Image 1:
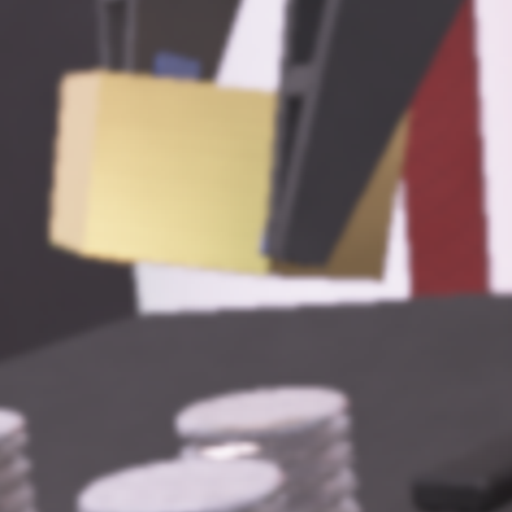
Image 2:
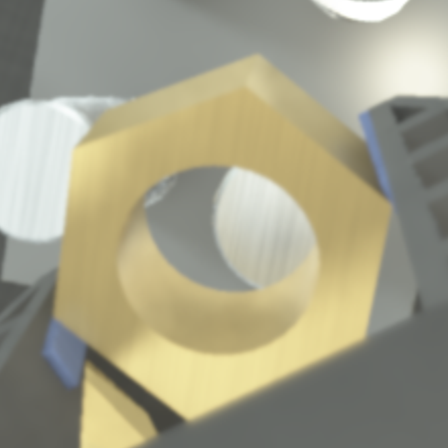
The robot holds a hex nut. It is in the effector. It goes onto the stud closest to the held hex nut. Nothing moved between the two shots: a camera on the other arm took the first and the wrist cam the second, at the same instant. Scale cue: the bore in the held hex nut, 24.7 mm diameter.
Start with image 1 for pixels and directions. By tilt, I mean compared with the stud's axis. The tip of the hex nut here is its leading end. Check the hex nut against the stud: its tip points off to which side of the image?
Left
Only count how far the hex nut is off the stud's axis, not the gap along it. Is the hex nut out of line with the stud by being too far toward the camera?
Yes
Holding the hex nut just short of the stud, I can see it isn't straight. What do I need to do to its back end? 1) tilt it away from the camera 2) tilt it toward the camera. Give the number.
2
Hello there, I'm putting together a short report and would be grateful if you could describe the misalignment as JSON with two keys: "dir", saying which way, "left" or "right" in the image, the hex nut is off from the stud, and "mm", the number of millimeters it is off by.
{"dir": "left", "mm": 4.2}
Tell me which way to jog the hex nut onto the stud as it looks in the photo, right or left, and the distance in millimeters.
Right, 4.2 millimeters
